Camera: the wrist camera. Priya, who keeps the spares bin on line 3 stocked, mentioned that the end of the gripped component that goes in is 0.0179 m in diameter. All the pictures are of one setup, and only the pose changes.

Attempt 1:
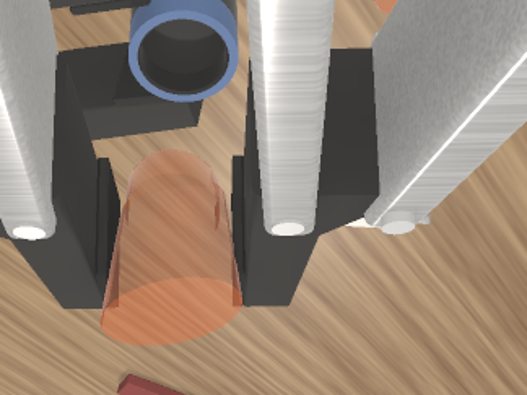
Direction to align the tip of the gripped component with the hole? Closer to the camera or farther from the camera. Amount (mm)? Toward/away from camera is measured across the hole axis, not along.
closer, 3 mm

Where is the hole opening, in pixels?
(183, 58)

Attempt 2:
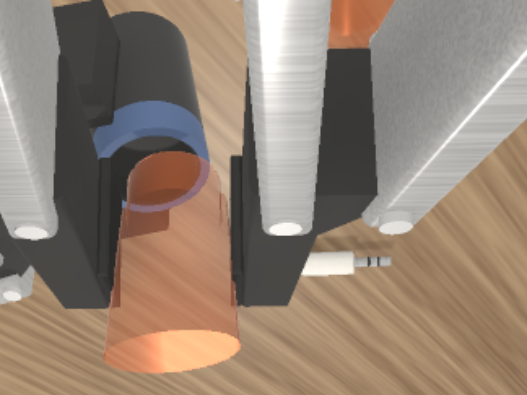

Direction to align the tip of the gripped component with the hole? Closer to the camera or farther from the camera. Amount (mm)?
farther, 4 mm

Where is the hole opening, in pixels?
(152, 172)

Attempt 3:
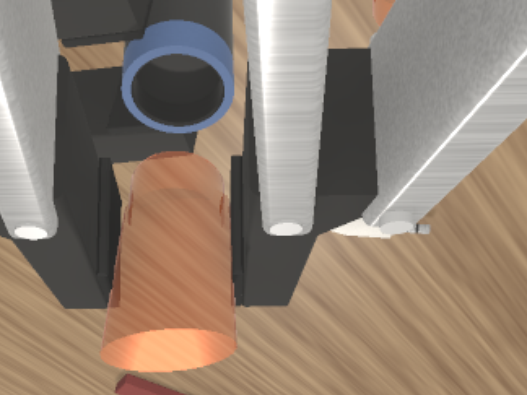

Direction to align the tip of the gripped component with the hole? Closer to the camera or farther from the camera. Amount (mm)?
farther, 2 mm

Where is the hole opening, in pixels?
(177, 92)

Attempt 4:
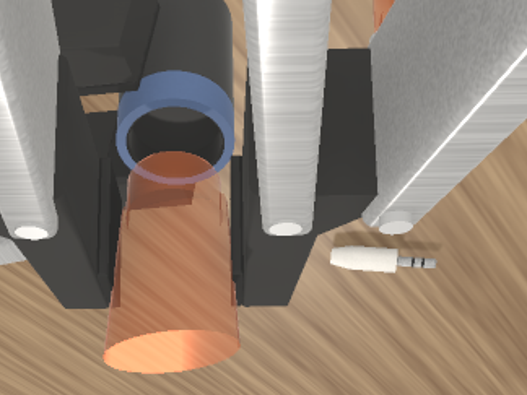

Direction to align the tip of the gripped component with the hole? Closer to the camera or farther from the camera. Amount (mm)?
0 mm

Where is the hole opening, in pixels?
(175, 144)

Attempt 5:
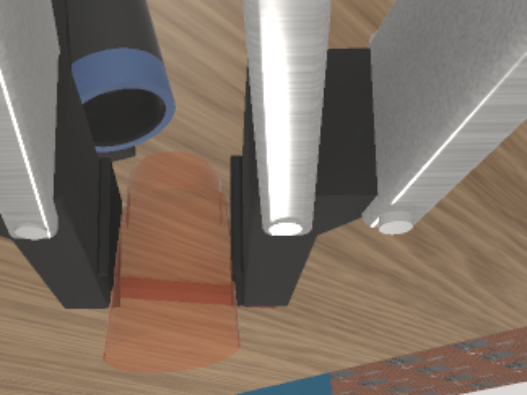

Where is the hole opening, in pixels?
(117, 119)

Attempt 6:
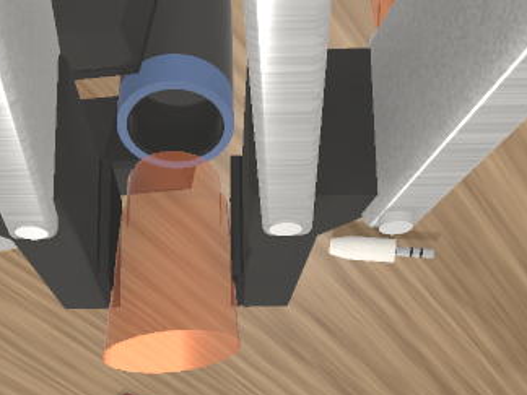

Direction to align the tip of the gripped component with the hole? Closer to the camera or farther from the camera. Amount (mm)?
0 mm

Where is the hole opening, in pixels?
(175, 127)

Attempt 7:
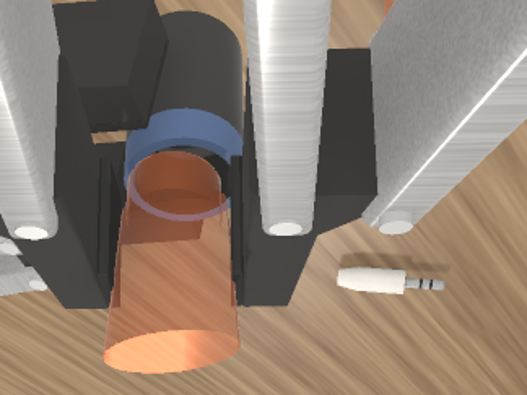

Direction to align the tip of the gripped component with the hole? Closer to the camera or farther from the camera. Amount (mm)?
0 mm

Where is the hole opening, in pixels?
(184, 182)

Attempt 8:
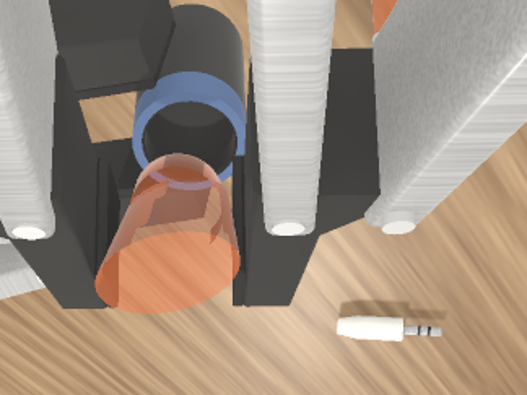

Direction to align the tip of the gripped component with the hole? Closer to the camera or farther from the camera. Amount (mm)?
closer, 5 mm

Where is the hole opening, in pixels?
(189, 143)
